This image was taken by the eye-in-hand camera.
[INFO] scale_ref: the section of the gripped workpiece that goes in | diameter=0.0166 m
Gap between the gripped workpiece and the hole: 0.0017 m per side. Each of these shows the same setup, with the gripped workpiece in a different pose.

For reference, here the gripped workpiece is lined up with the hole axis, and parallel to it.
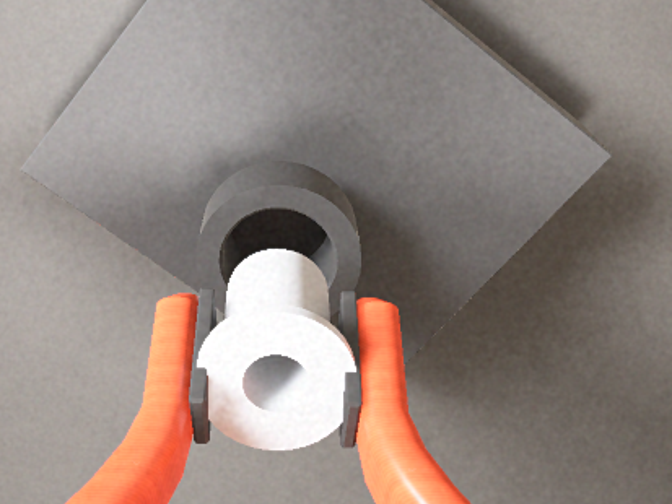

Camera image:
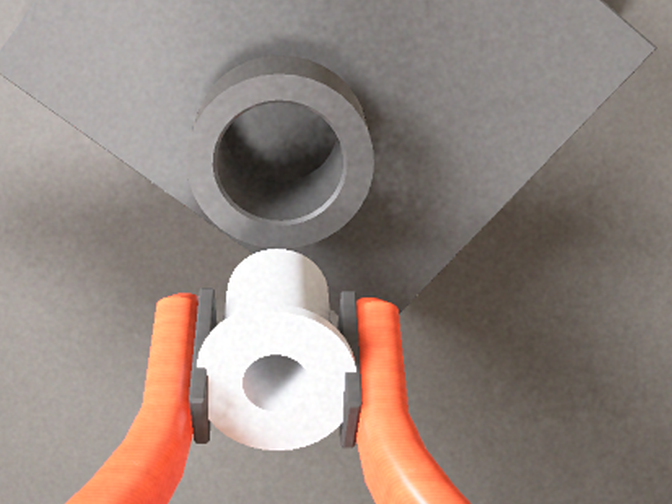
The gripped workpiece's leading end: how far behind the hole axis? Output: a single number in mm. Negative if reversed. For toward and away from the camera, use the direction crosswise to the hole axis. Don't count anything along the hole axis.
22.8
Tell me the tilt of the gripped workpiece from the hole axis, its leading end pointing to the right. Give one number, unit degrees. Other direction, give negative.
0.0
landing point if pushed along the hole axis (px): [277, 293]
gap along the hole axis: 0.4 mm

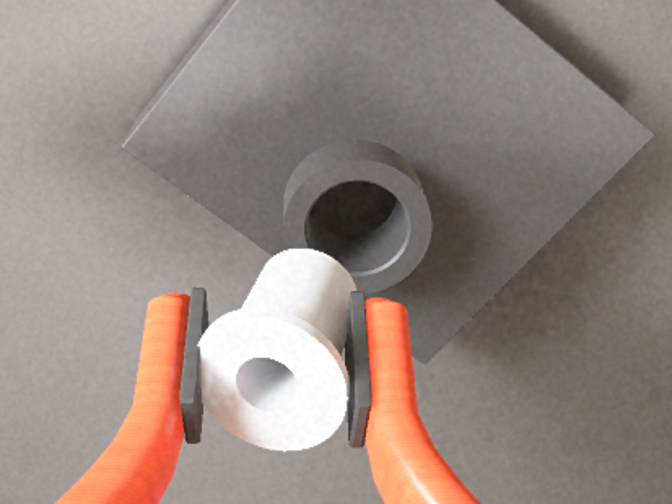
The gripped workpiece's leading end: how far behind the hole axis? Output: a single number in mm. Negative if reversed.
-3.9
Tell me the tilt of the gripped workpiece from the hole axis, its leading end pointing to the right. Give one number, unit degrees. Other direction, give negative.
15.2
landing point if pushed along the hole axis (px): [304, 216]
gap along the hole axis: 29.1 mm

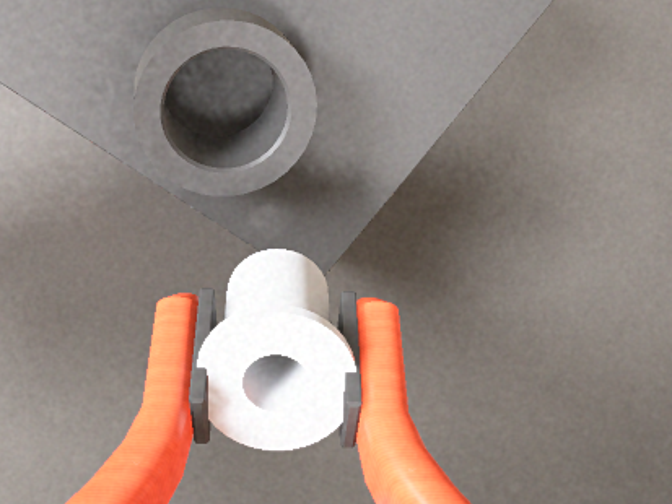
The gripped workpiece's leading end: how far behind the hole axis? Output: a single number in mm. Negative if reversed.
30.9
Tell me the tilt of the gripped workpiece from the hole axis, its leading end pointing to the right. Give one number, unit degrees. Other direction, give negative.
9.4
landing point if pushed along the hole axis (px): [272, 276]
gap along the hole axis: 6.1 mm

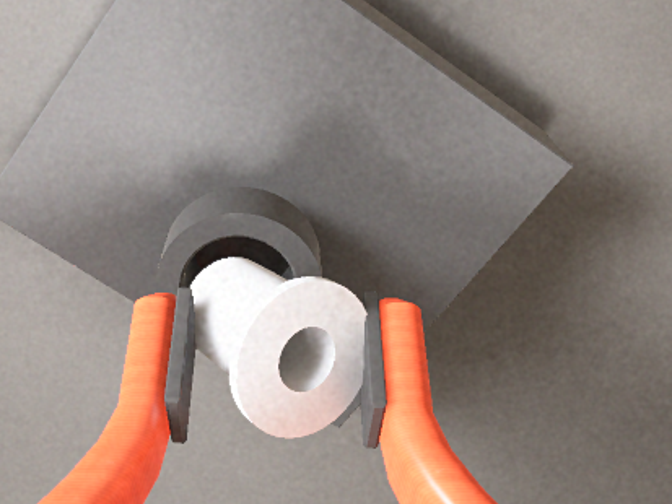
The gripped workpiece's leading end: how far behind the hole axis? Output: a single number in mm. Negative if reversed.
-2.7
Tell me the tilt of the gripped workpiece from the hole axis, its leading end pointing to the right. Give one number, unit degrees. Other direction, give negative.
-29.8
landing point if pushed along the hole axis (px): [232, 274]
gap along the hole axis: 10.5 mm

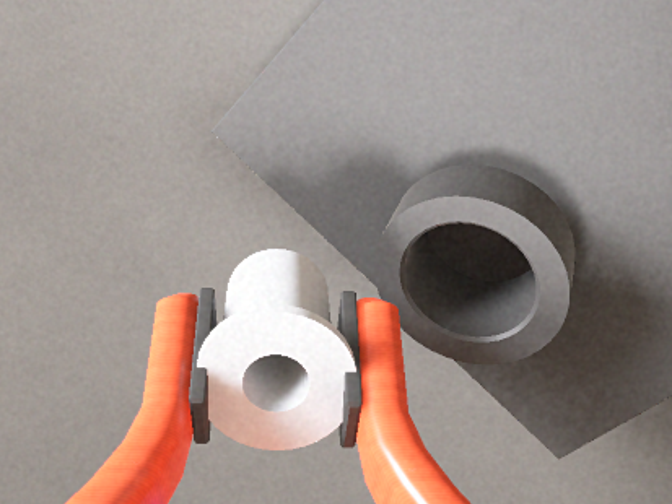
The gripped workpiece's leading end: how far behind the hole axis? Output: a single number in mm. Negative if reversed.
17.3
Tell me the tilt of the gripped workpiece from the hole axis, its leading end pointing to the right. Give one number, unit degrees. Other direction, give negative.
-18.1
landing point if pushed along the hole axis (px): [284, 284]
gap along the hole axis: 3.2 mm
